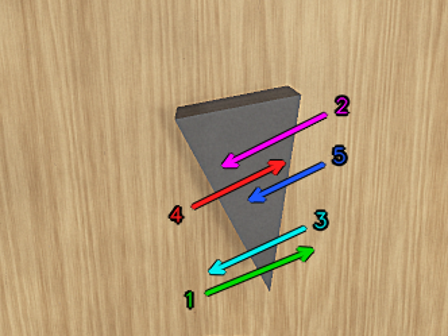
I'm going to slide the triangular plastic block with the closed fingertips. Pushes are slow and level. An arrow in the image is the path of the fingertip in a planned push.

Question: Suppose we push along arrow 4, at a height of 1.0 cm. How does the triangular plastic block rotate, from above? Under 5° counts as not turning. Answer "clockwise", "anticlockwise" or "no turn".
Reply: anticlockwise
